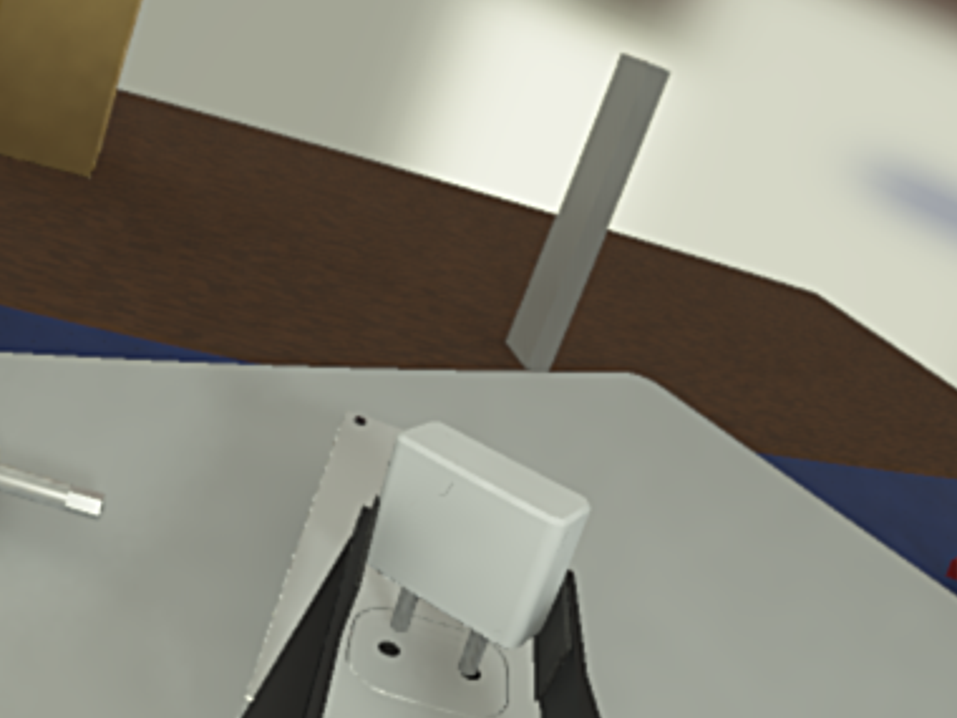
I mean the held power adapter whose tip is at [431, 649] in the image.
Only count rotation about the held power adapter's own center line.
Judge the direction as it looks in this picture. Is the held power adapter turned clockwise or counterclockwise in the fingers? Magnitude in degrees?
32 degrees clockwise

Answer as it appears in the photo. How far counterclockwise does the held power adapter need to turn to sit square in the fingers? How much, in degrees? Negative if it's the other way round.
32
